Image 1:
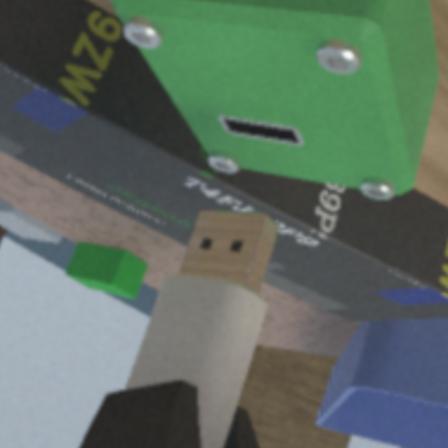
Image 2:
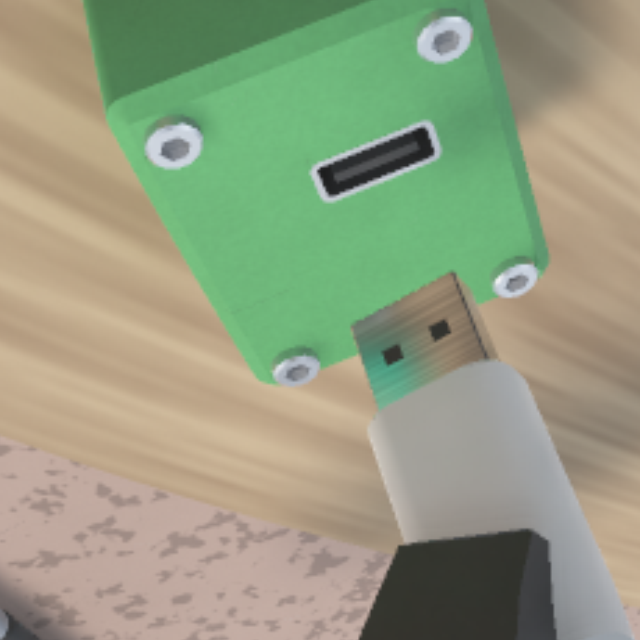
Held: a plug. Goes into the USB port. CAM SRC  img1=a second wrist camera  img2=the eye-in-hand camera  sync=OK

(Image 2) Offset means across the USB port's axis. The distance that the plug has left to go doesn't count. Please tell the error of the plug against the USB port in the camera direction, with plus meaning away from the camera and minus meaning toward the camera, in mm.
+3.5 mm
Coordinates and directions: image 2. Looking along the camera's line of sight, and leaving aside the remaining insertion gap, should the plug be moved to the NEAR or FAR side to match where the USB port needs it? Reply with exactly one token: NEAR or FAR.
NEAR
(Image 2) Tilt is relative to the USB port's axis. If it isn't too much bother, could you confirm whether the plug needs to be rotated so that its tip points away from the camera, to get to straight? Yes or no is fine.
Yes
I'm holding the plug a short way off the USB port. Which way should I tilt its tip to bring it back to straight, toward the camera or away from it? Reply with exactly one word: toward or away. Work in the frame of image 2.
away
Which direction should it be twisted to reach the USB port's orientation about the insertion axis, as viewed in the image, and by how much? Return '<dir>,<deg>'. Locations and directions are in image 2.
clockwise,15
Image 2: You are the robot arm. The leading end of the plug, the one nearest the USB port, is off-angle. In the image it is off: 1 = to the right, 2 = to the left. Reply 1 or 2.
1
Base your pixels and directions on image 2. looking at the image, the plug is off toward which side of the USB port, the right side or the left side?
the left side
